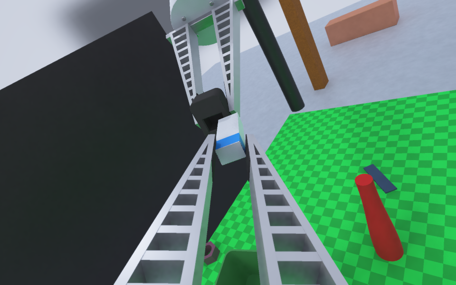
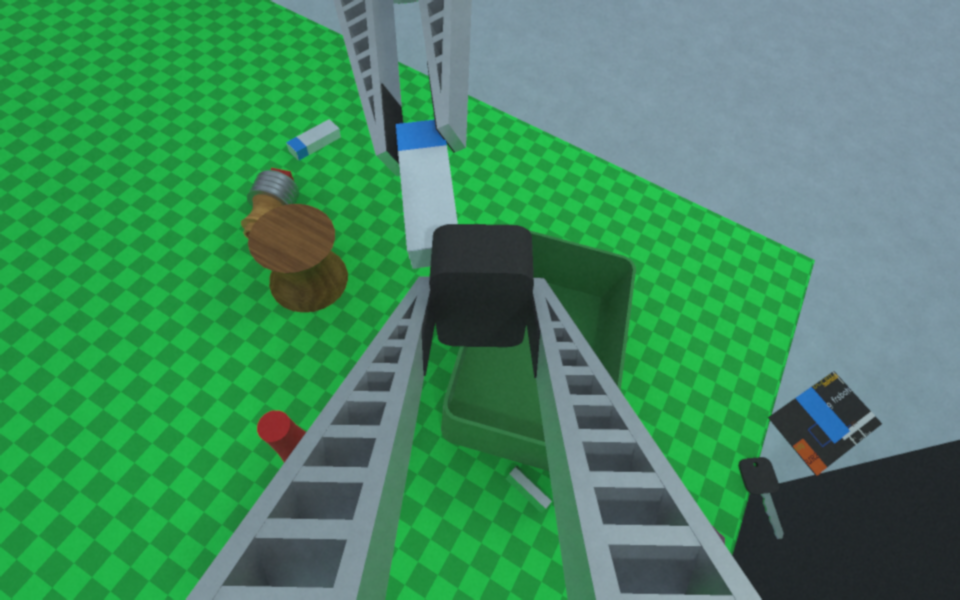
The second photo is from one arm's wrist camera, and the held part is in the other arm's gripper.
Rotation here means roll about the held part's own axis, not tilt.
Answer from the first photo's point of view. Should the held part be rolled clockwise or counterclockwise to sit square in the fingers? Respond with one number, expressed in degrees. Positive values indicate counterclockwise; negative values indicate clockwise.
-23
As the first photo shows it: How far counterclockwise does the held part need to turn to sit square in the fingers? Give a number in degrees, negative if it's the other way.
-23
